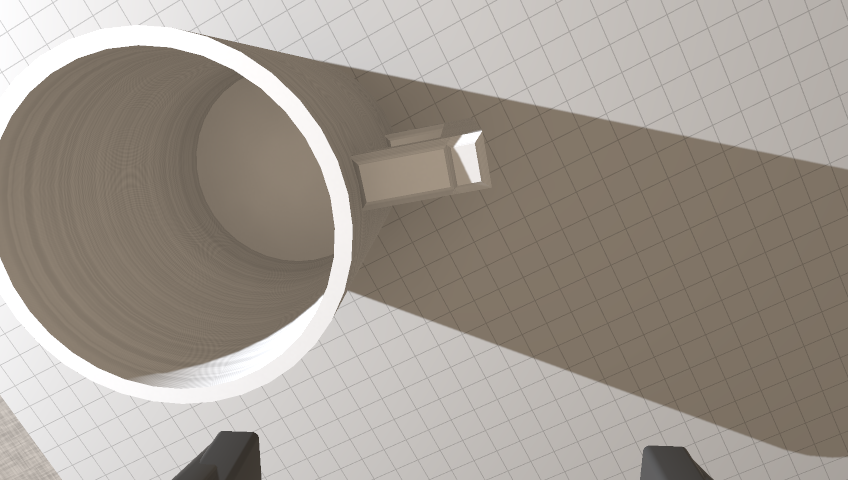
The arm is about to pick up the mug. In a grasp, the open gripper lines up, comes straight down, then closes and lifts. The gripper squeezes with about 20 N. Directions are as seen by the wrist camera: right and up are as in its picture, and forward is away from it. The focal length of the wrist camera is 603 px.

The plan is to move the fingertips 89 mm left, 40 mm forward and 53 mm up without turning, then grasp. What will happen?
It's held firmly, and lifts cleanly.

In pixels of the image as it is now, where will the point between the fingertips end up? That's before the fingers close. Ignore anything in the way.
(62, 181)

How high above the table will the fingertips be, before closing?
79 mm

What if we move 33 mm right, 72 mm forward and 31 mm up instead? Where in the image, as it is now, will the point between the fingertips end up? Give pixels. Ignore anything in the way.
(552, 269)

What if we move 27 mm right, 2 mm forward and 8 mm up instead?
(602, 423)
